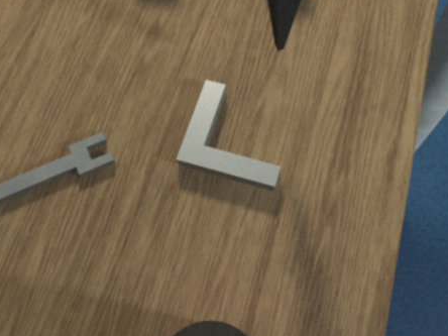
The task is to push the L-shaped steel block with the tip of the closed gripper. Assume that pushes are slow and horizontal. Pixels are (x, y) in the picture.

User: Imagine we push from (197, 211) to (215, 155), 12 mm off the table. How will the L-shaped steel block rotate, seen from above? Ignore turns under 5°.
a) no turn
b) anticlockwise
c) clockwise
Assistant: a
